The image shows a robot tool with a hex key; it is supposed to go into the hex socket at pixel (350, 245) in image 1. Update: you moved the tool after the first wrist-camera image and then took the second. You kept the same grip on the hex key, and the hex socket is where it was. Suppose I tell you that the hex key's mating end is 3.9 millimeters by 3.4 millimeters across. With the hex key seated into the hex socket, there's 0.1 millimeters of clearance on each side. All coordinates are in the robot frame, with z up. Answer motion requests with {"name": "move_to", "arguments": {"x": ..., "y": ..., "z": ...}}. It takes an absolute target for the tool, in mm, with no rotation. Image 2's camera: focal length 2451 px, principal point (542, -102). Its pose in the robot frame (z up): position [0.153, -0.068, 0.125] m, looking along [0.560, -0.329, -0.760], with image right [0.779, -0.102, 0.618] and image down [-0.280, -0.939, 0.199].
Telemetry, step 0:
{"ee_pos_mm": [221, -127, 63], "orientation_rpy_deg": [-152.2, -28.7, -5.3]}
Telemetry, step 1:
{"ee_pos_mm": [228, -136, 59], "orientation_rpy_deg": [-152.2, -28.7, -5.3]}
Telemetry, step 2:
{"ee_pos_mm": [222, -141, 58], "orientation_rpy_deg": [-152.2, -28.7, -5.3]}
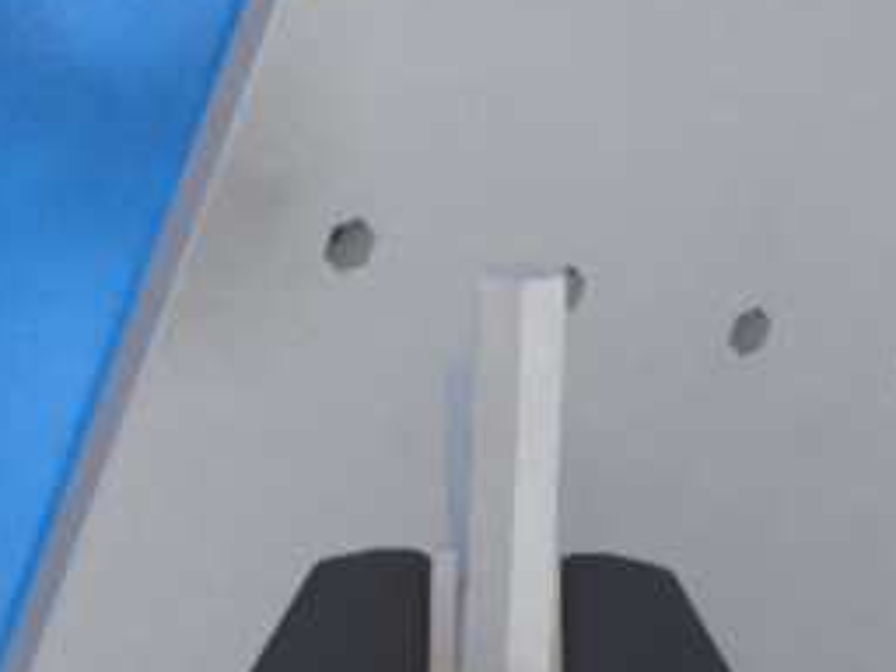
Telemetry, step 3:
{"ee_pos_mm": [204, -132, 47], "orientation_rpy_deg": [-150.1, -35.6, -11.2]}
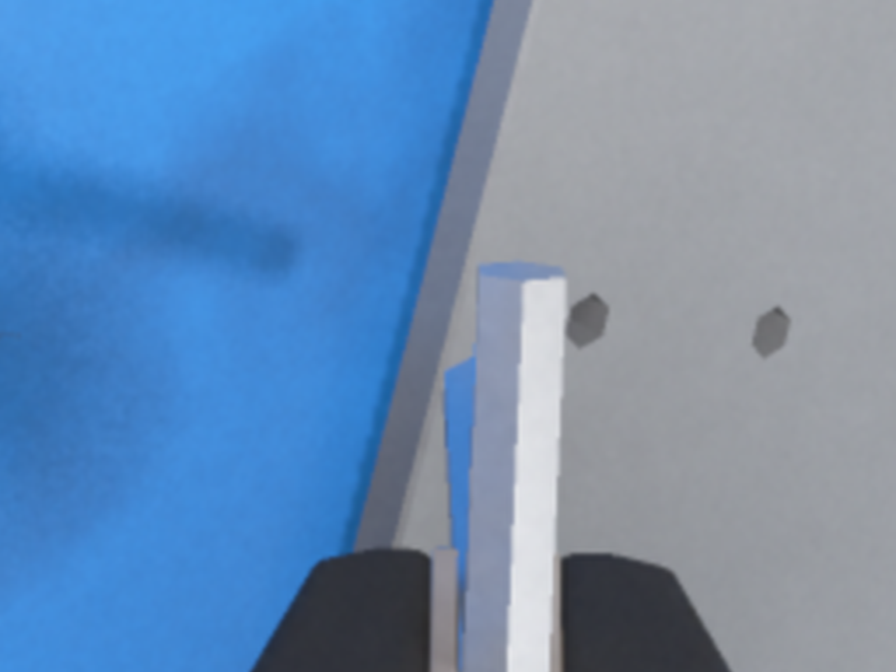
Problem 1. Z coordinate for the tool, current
47 mm

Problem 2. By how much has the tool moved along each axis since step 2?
[-18, 9, -11]

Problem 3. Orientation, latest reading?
[-150.1, -35.6, -11.2]
